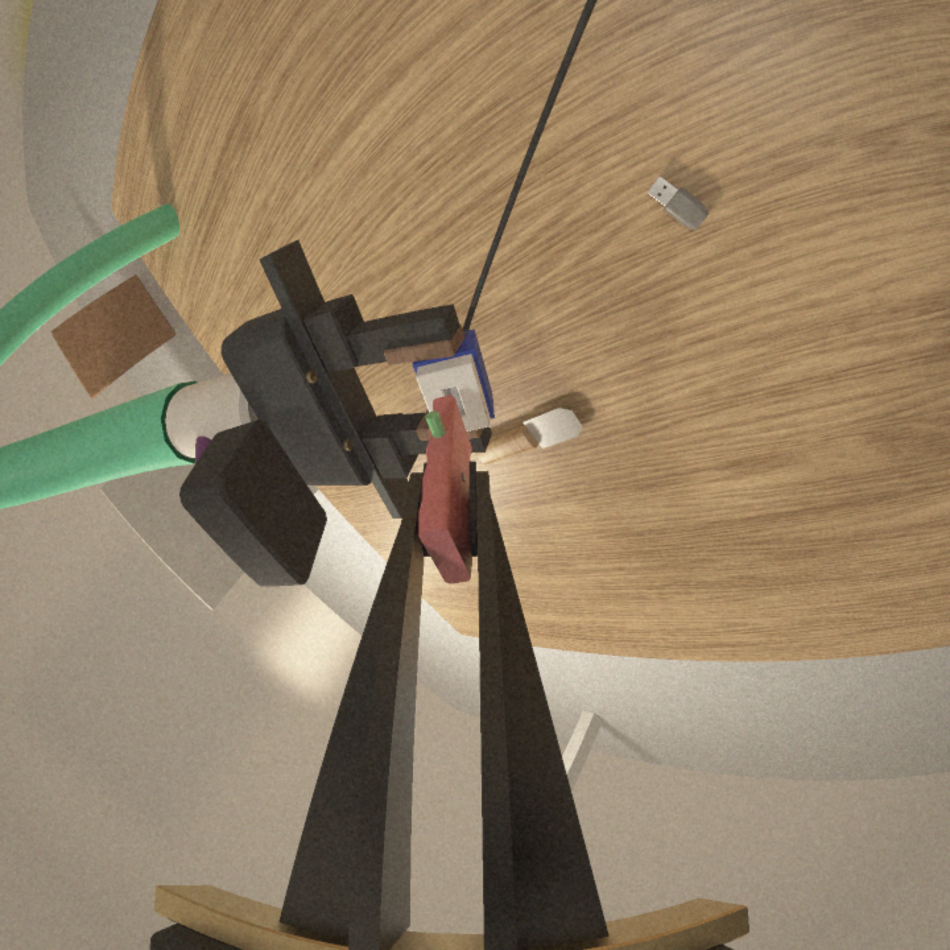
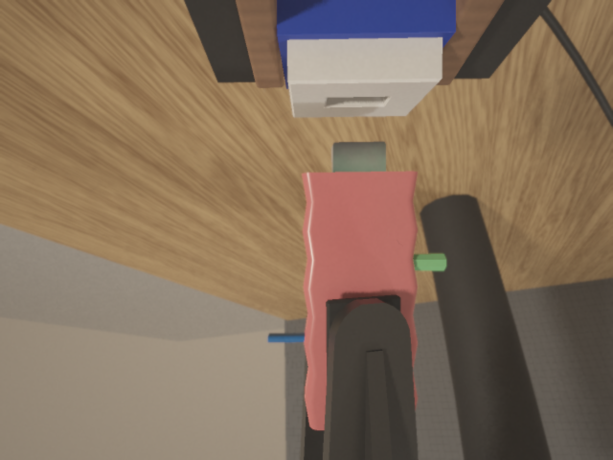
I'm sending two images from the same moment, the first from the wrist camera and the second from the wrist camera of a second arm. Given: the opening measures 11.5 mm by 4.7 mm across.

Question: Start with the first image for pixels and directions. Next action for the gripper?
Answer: It's lined up and straight, so push it straight in.
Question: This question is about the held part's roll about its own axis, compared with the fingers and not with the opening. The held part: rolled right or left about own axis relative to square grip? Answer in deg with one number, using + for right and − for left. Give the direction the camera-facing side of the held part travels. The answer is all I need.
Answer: -13.2
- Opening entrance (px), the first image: (454, 402)
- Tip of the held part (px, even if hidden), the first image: (453, 415)
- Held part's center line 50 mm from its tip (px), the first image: (447, 540)
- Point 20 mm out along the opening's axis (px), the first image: (452, 439)
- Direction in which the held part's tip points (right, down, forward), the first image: [-0.01, -0.67, 0.74]
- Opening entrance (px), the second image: (356, 102)
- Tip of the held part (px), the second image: (358, 143)
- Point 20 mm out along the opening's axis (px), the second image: (357, 205)
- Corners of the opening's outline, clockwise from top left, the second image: (327, 98), (389, 97), (383, 106), (325, 106)
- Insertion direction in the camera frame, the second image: [-0.01, -1.00, -0.04]
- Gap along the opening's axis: 7.9 mm
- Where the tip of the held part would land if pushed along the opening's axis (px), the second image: (357, 102)
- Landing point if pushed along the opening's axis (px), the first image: (454, 402)
